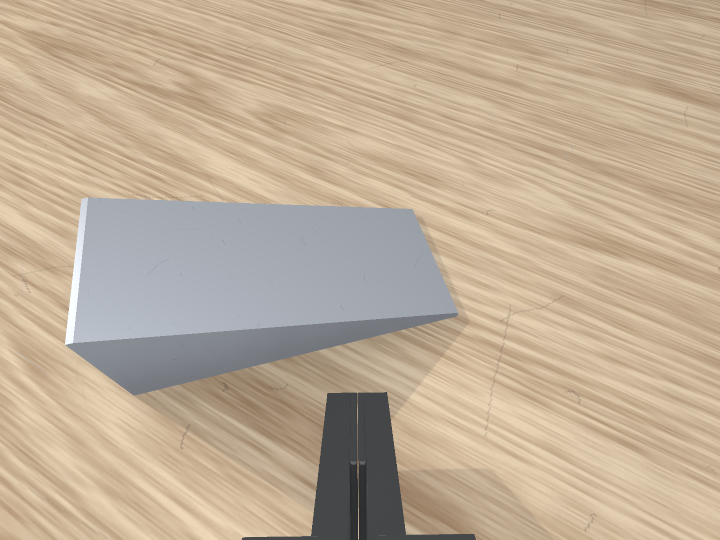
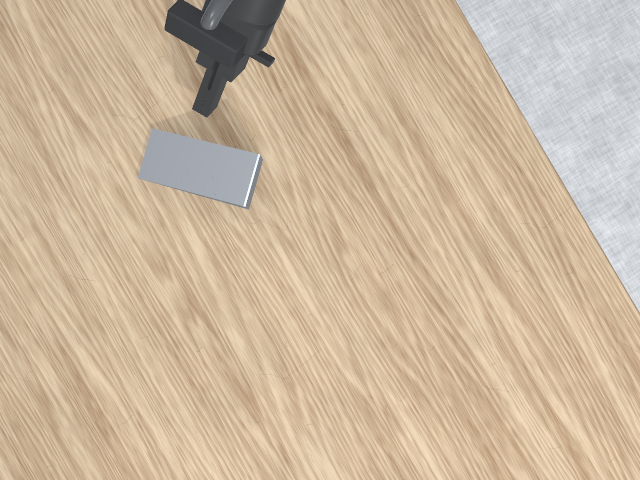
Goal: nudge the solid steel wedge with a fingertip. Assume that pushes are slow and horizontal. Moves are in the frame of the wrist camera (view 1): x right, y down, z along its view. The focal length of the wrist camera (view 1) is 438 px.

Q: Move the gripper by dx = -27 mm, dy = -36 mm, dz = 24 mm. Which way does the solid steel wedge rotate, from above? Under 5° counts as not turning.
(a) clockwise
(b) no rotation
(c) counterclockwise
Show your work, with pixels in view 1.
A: The push goes from (357, 426) to (281, 301).
In view 1, it goes mostly up.
The center of mass is at (239, 282).
The push's line passes right of the center of mass.
Pushing up, right of the center of mass, turns it counterclockwise.
Answer: c

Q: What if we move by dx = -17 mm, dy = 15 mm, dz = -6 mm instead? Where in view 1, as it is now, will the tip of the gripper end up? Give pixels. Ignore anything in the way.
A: (299, 485)

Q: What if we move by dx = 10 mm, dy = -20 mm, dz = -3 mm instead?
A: (392, 360)

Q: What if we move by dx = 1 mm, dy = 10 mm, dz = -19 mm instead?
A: (360, 490)

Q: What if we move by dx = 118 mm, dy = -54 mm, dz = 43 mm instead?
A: (655, 253)

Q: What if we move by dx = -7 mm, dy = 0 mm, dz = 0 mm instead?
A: (335, 426)
